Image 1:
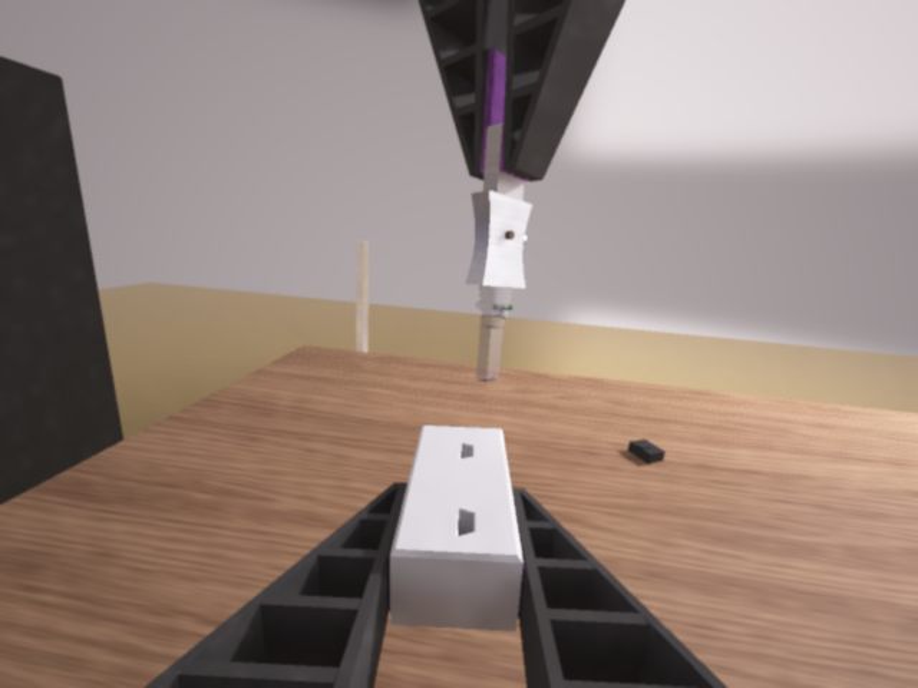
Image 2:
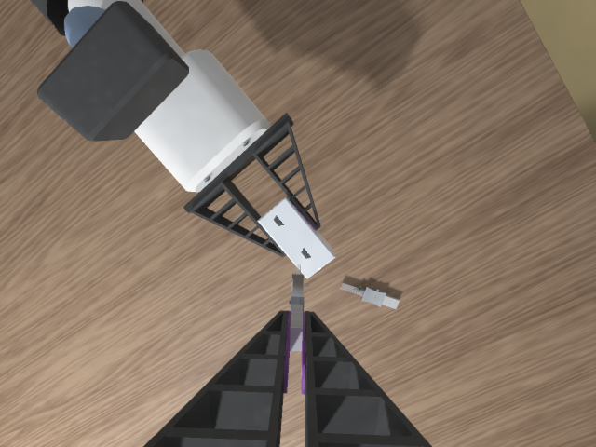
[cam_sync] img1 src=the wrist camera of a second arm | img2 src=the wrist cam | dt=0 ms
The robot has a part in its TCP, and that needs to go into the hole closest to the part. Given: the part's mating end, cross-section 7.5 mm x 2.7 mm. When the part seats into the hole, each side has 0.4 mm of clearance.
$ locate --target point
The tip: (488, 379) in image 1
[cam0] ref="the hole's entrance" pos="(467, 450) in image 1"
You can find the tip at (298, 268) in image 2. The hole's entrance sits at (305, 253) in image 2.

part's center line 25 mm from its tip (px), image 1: (496, 287)
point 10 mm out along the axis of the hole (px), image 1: (468, 418)
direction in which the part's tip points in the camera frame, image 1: [-0.07, 0.99, 0.14]
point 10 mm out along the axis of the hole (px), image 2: (304, 258)
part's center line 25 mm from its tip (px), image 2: (297, 289)
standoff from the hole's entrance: 21.4 mm
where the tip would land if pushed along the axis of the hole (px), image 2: (300, 259)
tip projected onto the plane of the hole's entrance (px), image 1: (484, 450)
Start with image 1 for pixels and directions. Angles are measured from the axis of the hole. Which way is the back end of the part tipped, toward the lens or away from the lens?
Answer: Away from the lens
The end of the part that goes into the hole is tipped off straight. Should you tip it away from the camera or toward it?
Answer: away
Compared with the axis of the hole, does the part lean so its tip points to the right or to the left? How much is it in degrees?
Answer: left, 1.1°
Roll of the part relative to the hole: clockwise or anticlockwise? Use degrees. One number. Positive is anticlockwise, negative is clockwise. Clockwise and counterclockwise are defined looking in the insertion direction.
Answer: -42.1
